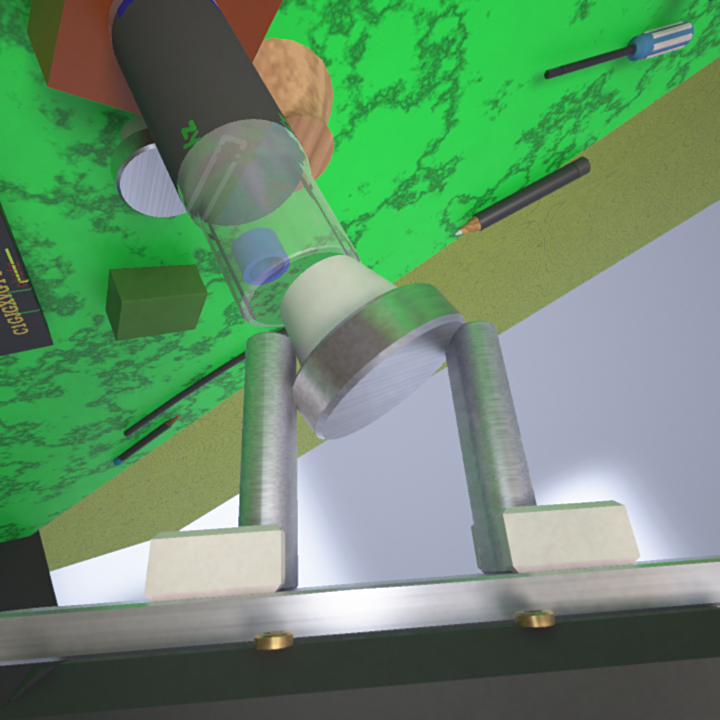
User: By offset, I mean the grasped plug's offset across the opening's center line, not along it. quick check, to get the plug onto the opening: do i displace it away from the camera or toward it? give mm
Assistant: away from the camera, 6.5 mm

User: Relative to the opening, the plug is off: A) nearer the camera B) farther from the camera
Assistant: A

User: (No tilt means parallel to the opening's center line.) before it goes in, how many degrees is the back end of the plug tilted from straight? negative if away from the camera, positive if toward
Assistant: +2°

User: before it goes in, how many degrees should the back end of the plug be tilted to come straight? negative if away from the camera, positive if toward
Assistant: -2°

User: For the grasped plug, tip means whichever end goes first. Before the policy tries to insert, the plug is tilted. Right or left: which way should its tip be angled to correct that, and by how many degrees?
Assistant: Right, 10 degrees

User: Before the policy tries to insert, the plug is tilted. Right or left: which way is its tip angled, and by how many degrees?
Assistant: Left, 10 degrees

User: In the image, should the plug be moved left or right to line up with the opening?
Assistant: Left

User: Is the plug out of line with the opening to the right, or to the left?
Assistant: right

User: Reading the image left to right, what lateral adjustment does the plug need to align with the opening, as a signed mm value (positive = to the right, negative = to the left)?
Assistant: -3.3 mm
